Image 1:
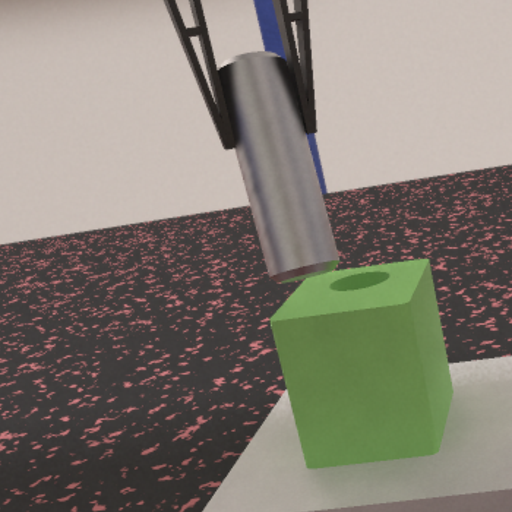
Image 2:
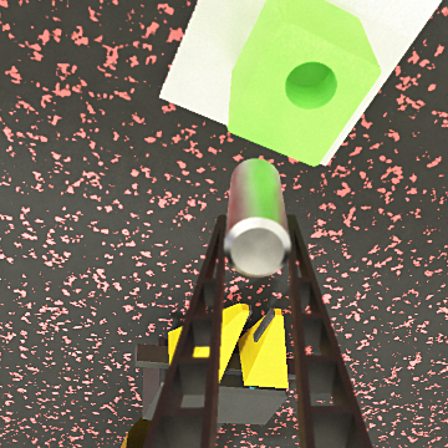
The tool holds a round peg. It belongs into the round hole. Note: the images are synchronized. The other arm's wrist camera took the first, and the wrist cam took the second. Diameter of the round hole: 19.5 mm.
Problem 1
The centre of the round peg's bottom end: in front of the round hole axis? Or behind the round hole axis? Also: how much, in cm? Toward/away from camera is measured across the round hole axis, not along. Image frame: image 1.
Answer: 3.66 cm in front
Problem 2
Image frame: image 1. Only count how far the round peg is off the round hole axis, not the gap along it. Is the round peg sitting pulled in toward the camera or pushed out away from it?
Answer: Pulled in toward the camera, 36.6 mm.
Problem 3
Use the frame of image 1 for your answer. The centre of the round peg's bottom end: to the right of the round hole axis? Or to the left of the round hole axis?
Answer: left
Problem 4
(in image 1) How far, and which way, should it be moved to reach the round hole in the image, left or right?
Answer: 14.5 mm right
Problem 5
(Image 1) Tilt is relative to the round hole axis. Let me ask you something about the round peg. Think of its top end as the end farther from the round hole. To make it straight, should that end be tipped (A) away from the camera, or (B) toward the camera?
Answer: B
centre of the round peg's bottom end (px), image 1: (307, 276)
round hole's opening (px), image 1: (359, 281)
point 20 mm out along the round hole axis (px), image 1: (346, 219)
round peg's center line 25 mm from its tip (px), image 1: (282, 186)
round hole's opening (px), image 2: (310, 86)
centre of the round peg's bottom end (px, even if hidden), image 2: (255, 180)
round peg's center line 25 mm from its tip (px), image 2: (256, 205)
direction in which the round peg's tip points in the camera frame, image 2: [-0.03, -0.37, 0.93]
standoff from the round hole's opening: 1.37 cm
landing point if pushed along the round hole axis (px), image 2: (255, 160)
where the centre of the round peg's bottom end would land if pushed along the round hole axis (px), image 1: (317, 323)
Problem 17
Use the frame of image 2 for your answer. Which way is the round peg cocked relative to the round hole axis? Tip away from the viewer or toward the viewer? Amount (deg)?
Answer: 17 deg away
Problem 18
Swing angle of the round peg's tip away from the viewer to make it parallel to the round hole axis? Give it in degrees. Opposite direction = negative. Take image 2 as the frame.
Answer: -17
